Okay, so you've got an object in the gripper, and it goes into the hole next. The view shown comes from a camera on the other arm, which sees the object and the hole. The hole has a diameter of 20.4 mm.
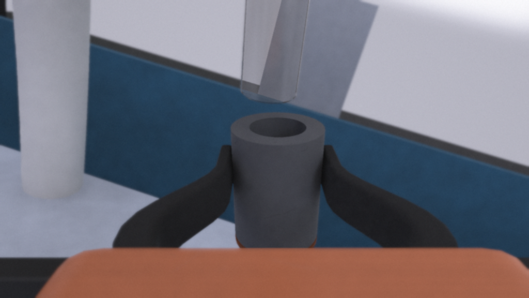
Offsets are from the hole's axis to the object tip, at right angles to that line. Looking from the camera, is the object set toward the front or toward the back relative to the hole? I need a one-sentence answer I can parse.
It is set toward the back.

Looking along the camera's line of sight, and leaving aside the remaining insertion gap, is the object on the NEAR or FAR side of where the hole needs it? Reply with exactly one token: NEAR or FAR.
FAR

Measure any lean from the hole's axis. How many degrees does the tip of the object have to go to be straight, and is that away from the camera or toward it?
6°, toward the camera

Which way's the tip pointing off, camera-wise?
Away from the camera.

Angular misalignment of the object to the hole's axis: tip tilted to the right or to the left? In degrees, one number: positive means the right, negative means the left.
-5

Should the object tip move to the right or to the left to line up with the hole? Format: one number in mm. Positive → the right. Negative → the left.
3

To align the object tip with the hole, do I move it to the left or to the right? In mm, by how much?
right, 3 mm
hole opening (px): (277, 126)
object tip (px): (268, 94)
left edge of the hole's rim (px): (249, 126)
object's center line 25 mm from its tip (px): (275, 18)
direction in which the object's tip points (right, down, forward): [-0.09, 0.87, 0.49]
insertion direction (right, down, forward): [0.00, 0.91, 0.41]
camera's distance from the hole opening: 12.0 cm
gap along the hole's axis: 11 mm
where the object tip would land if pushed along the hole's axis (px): (268, 124)
